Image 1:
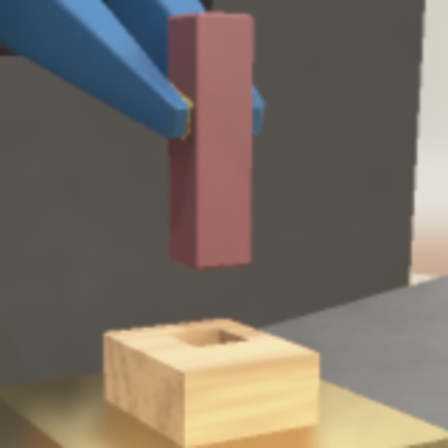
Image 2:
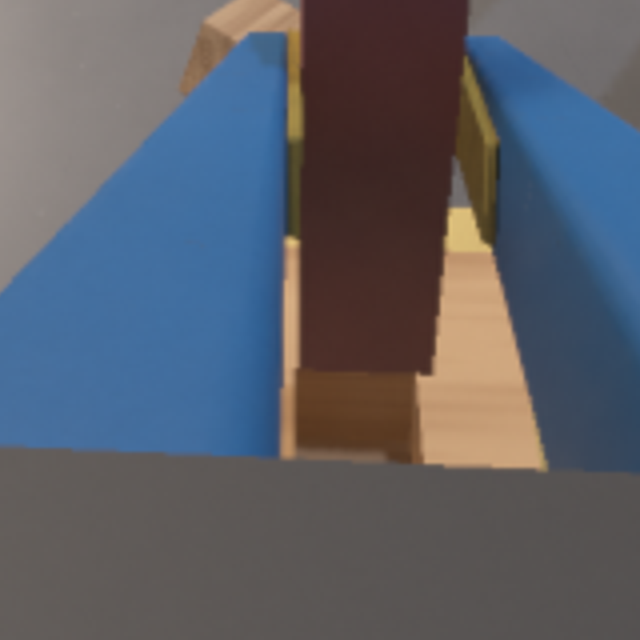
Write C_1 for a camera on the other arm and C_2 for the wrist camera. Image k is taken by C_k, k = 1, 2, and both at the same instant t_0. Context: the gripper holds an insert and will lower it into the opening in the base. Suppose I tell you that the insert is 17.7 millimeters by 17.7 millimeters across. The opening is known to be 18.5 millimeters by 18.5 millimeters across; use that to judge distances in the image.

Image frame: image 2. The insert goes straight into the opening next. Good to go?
Yes. It's lined up and straight, so guide it straight in.
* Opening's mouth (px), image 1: (208, 337)
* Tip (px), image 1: (209, 263)
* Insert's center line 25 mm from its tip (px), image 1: (209, 179)
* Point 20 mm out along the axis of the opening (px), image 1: (208, 273)
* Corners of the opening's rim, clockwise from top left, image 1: (167, 335), (219, 328), (250, 340), (196, 347)
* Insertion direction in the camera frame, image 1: [-0.01, 0.96, 0.27]
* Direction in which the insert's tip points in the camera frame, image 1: [-0.01, 0.96, 0.27]
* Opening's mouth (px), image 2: (357, 424)
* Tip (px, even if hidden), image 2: (362, 321)
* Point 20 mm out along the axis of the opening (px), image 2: (361, 336)
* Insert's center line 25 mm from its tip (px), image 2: (368, 193)
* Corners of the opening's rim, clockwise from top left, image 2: (294, 367), (416, 371), (425, 487), (293, 481)
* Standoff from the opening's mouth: 22.8 mm
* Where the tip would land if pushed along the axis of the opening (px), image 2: (356, 422)
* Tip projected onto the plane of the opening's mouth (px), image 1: (209, 337)
